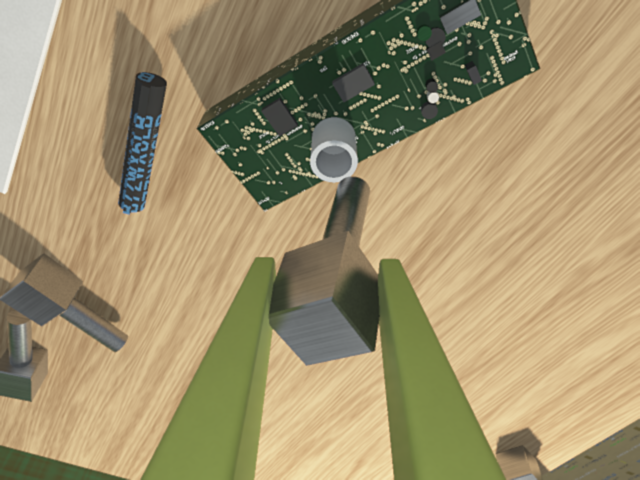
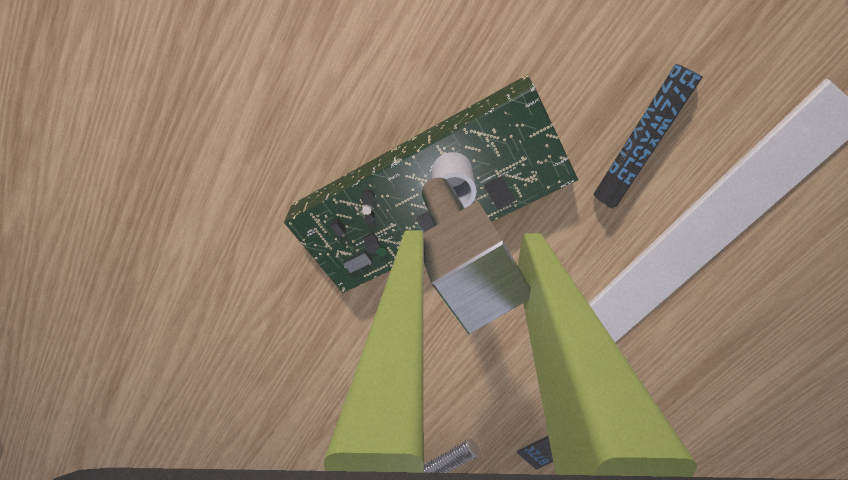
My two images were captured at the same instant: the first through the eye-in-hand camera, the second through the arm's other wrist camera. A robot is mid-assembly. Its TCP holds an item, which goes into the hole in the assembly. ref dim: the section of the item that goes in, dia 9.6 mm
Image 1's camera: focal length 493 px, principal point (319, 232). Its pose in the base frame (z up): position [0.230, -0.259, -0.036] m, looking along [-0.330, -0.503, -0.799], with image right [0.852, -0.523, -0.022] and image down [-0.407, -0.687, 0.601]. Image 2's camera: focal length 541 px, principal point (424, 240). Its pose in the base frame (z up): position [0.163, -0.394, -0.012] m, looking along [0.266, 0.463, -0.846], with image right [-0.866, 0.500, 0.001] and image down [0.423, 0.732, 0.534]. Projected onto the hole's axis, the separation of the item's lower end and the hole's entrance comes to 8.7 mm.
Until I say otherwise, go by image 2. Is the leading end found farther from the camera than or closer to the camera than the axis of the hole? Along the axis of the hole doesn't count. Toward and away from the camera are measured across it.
closer

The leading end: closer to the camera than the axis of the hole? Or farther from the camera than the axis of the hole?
closer

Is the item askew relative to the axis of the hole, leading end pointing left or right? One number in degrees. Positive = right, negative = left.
-10

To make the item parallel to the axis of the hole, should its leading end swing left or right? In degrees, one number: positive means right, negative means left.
10

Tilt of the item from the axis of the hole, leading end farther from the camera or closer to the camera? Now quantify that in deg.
farther, 2 deg

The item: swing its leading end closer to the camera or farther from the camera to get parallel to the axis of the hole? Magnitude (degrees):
closer, 2 deg

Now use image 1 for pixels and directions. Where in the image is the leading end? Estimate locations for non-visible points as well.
(353, 190)

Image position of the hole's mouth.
(333, 162)

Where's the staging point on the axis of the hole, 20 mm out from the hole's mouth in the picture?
(334, 198)

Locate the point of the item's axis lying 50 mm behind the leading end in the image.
(320, 324)

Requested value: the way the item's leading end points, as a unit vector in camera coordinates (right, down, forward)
[0.19, -0.63, 0.75]

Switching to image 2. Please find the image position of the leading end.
(437, 192)

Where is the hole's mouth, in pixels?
(454, 192)

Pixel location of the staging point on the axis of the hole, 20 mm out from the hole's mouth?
(457, 224)

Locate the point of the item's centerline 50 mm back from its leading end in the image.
(481, 283)

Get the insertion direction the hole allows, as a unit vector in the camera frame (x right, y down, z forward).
[0.00, -0.53, 0.85]

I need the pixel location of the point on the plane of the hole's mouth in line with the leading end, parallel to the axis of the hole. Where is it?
(437, 179)

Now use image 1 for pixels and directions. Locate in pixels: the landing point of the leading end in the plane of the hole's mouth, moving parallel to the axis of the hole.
(352, 175)

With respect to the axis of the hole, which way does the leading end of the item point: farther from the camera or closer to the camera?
closer

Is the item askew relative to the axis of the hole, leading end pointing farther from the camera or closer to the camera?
closer
